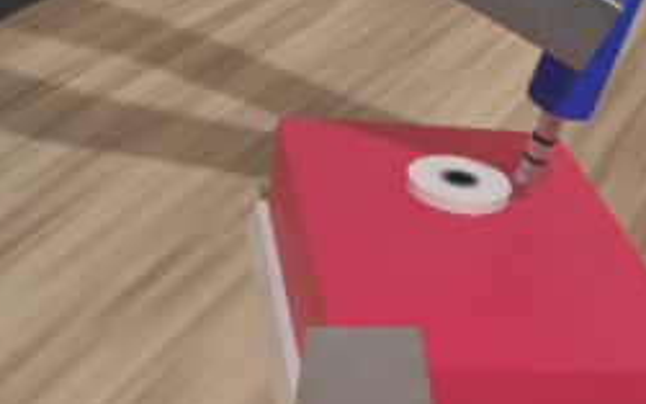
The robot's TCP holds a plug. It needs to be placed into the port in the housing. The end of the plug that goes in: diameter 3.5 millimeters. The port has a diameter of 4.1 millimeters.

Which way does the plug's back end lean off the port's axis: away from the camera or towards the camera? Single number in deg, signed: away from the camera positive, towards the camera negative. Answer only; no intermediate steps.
-5

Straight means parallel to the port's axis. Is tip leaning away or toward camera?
away

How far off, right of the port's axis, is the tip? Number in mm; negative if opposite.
9.3

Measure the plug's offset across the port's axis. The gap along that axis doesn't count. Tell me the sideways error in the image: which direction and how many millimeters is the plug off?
Right, 9.3 mm

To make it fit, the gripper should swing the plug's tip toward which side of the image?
Right
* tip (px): (525, 182)
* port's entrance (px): (459, 178)
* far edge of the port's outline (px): (461, 172)
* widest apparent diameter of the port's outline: 28 px
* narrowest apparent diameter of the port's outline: 12 px
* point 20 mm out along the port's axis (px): (484, 49)
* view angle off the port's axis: 65°
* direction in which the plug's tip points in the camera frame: [-0.27, 0.71, 0.65]
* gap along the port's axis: 1.6 mm
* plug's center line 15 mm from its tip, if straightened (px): (545, 87)
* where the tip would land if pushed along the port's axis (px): (522, 192)
